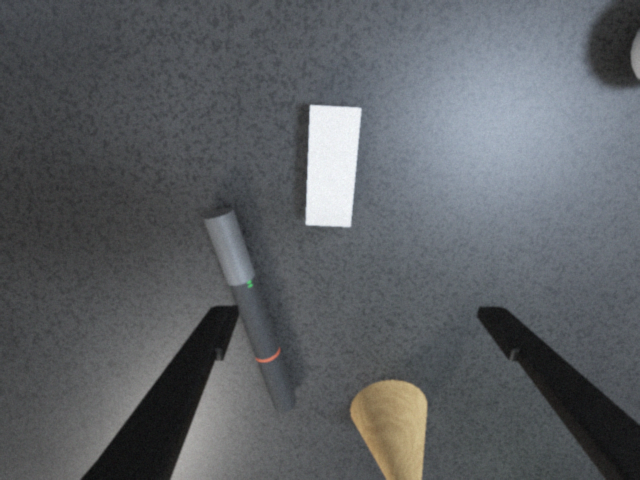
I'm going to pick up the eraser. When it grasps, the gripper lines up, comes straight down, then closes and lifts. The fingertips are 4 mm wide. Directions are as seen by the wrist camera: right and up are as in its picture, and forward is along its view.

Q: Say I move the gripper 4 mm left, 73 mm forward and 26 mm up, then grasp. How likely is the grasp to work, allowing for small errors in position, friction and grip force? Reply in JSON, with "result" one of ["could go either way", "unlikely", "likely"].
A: {"result": "unlikely"}

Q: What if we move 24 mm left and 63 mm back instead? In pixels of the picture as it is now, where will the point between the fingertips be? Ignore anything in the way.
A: (241, 402)

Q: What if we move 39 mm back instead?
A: (379, 348)

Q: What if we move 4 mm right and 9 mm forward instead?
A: (367, 305)

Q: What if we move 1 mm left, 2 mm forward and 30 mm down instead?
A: (353, 398)

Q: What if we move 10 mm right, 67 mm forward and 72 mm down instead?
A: (363, 421)

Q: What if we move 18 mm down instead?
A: (358, 364)

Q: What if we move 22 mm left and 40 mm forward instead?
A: (299, 291)
